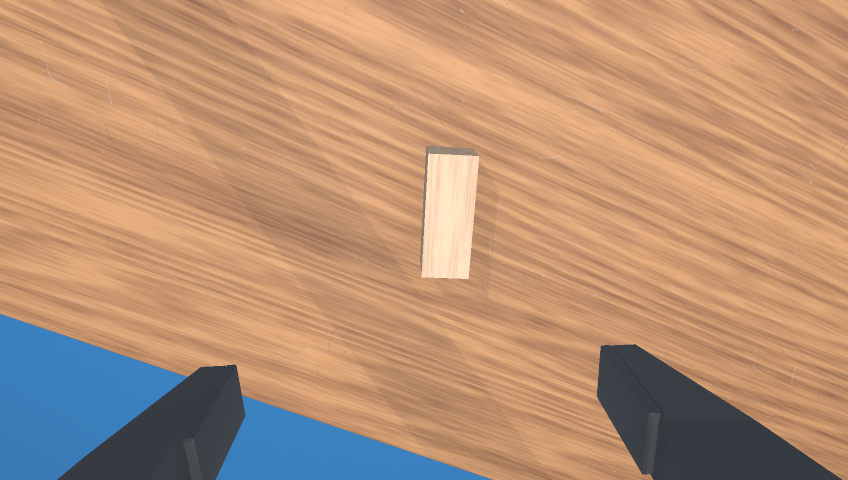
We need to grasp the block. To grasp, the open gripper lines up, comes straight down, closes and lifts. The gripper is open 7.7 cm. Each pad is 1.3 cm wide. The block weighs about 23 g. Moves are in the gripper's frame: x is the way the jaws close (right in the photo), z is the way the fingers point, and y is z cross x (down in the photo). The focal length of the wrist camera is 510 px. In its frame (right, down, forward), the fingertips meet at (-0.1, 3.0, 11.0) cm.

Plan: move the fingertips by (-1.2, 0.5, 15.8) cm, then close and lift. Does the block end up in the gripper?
No

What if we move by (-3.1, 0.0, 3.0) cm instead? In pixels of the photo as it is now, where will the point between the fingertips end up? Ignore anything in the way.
(304, 322)

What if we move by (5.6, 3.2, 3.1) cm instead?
(612, 401)

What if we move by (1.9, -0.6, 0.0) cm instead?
(510, 351)
